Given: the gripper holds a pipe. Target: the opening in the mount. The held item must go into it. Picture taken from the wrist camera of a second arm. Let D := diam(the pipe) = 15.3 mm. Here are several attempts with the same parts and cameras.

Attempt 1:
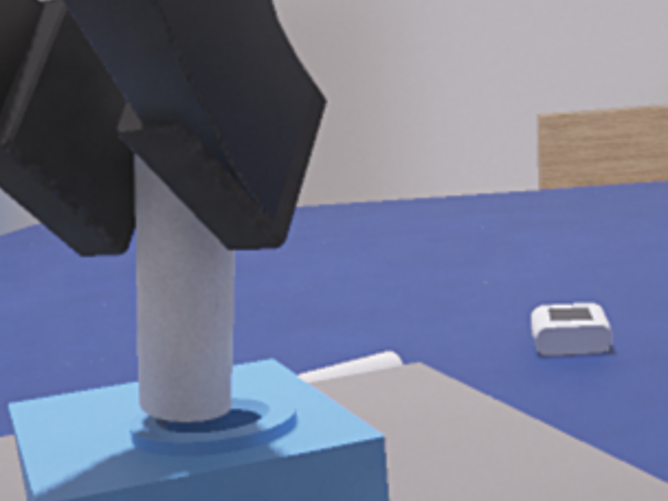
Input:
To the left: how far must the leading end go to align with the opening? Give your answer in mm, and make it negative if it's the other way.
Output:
-4.3

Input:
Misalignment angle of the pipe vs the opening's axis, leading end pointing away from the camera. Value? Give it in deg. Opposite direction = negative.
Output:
+6

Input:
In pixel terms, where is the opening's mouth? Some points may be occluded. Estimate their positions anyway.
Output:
[213, 414]

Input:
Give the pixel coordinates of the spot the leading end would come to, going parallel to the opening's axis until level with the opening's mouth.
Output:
[187, 414]

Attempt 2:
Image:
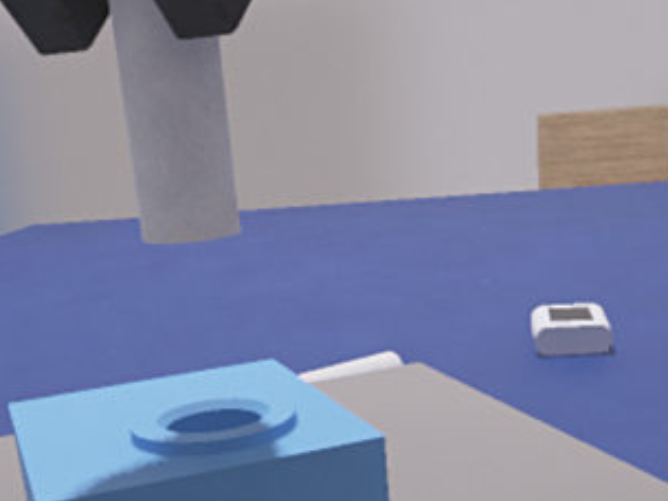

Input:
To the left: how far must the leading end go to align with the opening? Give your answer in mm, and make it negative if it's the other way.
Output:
+0.2

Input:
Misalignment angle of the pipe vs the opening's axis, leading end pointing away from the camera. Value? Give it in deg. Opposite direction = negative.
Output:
0

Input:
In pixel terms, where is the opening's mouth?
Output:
[213, 414]

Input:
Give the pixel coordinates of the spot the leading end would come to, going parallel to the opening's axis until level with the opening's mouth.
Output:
[214, 414]

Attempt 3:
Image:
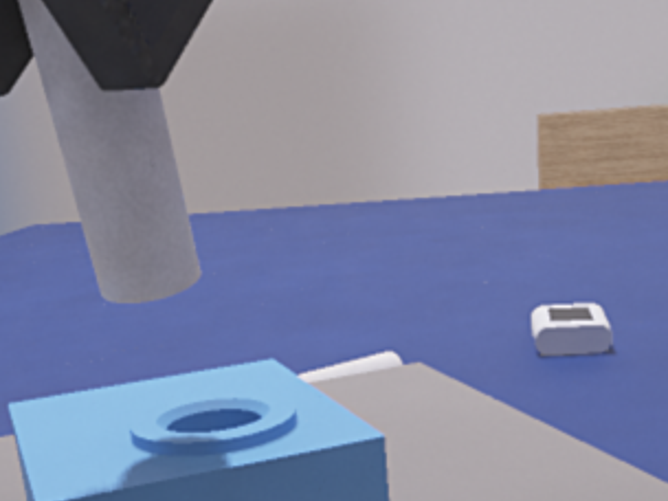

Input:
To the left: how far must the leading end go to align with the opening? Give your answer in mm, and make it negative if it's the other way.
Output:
-6.9

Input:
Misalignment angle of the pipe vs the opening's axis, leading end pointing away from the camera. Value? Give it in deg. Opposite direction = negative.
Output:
+12

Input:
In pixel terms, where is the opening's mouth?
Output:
[213, 414]

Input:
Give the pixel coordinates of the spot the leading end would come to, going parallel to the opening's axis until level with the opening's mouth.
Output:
[172, 432]

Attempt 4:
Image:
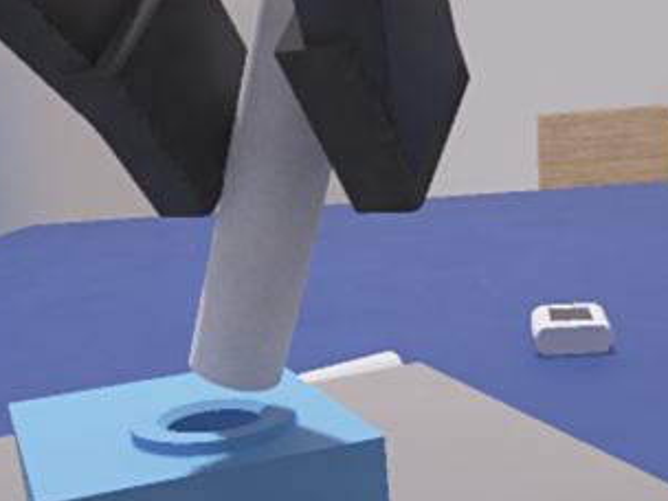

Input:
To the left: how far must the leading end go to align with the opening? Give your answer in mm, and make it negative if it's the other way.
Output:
+4.6

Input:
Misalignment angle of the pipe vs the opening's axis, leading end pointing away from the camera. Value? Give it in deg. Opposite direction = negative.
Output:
+14

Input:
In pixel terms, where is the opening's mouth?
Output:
[213, 414]

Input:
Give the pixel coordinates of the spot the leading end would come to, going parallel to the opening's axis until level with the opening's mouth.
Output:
[241, 412]

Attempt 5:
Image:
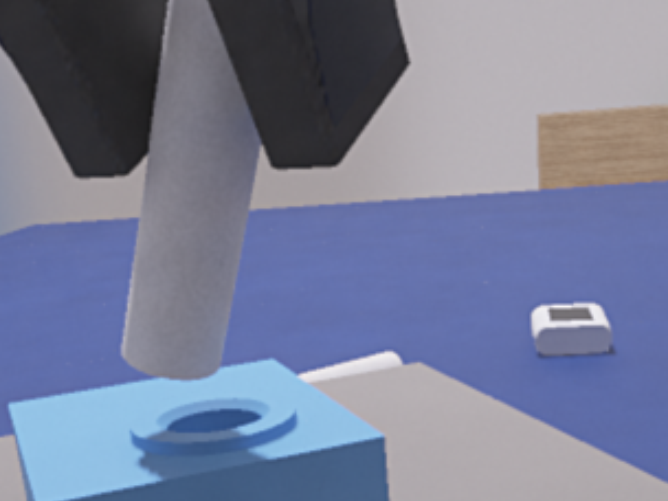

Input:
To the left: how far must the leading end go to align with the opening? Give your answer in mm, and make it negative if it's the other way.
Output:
-5.4

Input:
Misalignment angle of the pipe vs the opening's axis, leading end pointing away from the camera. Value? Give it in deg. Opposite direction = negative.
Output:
+13

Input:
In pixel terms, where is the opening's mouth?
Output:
[213, 414]

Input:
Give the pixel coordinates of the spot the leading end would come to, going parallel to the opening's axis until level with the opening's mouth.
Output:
[181, 430]

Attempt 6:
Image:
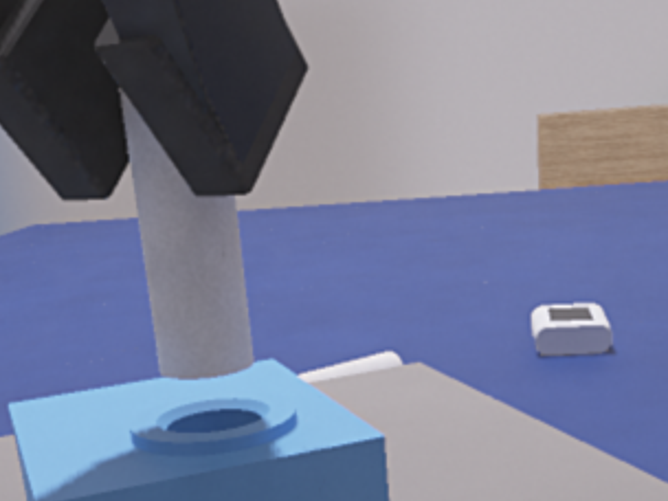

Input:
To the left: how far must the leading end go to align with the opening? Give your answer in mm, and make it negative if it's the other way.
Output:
0.0

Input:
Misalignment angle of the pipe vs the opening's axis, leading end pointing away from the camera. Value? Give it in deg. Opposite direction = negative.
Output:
0

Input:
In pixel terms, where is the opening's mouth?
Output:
[213, 414]

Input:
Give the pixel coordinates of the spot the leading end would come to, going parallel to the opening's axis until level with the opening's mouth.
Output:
[213, 414]

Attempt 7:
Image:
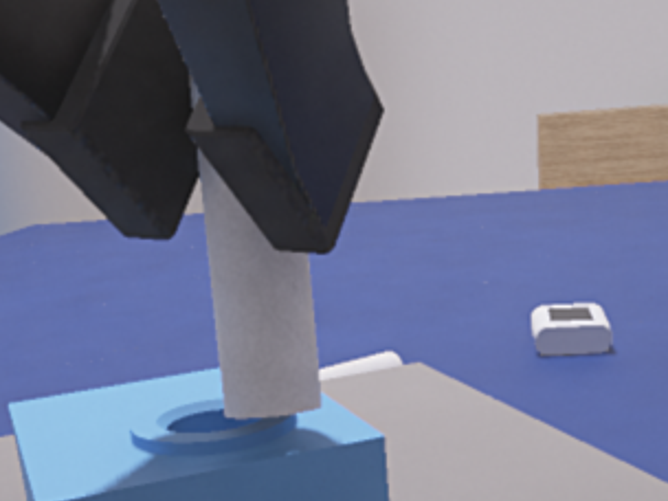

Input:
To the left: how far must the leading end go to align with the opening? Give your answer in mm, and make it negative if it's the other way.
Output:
+9.7

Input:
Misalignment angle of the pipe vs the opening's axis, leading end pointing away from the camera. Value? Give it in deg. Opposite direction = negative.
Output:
-11

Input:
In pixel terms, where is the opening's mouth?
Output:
[213, 414]

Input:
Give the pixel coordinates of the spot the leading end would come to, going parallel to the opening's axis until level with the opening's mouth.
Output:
[275, 426]

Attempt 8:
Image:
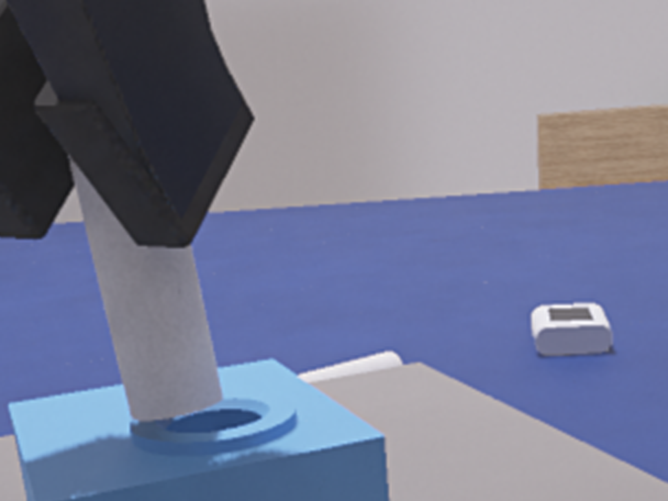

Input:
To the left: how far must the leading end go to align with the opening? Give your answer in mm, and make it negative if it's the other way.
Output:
-5.6

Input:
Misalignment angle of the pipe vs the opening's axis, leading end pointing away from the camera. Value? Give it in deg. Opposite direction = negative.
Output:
-4

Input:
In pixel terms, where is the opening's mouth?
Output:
[213, 414]

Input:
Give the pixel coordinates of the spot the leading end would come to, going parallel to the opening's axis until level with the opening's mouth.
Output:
[179, 421]
